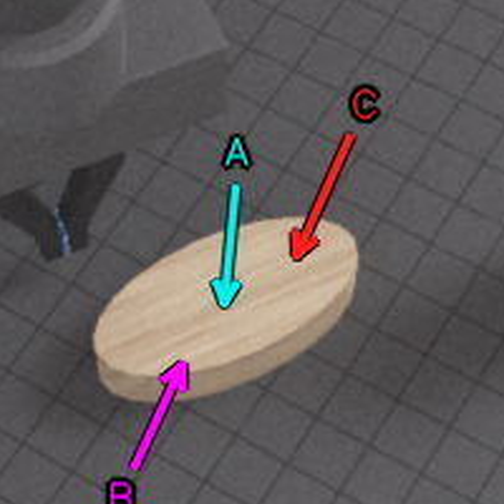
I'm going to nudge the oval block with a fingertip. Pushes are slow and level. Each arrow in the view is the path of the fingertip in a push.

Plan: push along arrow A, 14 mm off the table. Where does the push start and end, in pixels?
From [235, 187] to [224, 303]

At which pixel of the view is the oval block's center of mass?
[227, 309]

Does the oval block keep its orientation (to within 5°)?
Yes.
